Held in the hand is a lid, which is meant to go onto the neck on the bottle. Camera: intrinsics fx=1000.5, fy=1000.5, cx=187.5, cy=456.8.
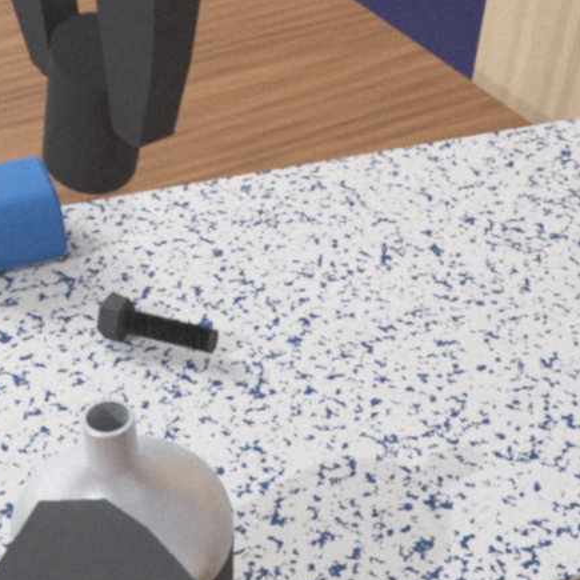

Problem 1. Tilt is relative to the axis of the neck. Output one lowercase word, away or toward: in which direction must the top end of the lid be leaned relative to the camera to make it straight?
away

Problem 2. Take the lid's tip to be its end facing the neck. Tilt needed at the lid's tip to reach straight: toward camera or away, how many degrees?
Toward, 19°

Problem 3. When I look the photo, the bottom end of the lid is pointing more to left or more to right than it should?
left

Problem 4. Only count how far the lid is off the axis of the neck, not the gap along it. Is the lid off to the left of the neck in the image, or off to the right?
It's off to the right.

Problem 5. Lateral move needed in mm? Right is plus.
-3 mm

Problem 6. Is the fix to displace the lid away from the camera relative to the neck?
No
